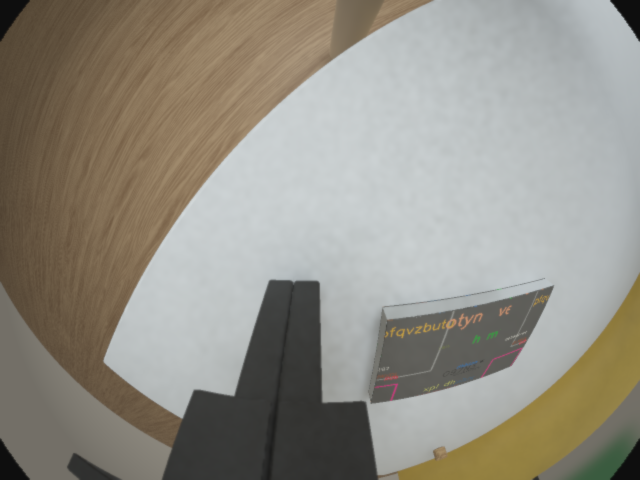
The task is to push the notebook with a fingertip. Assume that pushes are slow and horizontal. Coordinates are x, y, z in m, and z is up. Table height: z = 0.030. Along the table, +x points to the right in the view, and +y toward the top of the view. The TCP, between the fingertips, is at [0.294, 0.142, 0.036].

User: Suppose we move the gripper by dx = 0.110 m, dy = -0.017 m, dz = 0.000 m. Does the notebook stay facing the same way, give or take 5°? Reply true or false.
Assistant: true
